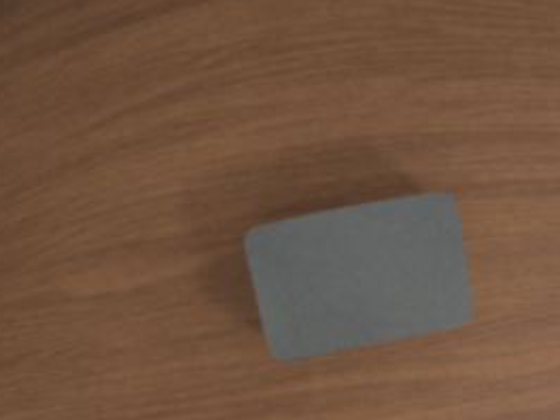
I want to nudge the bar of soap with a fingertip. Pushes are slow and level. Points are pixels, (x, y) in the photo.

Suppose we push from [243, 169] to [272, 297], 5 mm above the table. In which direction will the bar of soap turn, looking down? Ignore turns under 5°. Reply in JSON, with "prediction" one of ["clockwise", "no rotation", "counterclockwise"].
{"prediction": "counterclockwise"}
